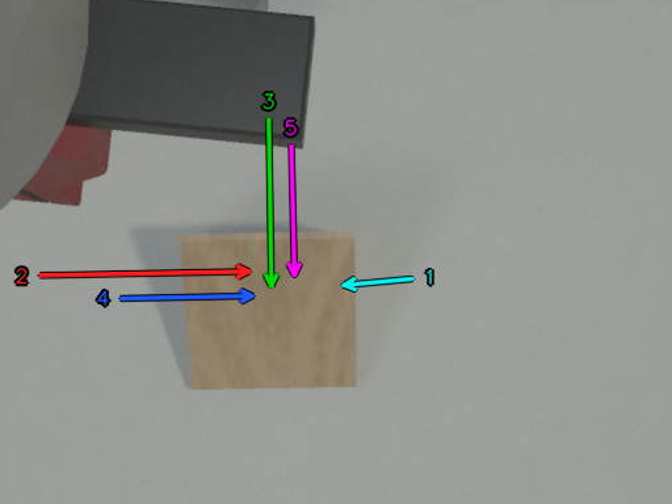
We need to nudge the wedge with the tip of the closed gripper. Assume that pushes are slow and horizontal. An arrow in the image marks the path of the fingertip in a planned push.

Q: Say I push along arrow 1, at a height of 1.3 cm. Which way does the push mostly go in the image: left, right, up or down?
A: left

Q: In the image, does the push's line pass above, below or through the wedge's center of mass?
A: Through it

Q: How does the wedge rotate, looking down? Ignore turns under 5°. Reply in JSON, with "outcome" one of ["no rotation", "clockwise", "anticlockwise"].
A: {"outcome": "no rotation"}
